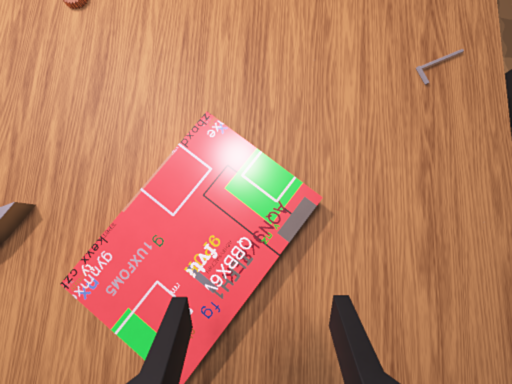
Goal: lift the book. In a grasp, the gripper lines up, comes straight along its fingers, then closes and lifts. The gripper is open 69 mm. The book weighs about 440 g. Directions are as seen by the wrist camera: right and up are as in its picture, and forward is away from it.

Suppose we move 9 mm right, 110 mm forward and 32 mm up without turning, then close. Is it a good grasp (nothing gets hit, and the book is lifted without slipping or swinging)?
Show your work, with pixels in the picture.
Open fingertips: (230, 222) and (307, 221)
Their height above the table: 12 mm
Way in: a finger hits the book at (221, 245).
Answer: No.

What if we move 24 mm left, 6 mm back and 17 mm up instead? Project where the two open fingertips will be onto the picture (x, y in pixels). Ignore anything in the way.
(135, 281) and (282, 279)

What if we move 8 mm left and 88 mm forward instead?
(206, 264) and (290, 263)

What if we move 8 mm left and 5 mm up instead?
(173, 303) and (313, 302)
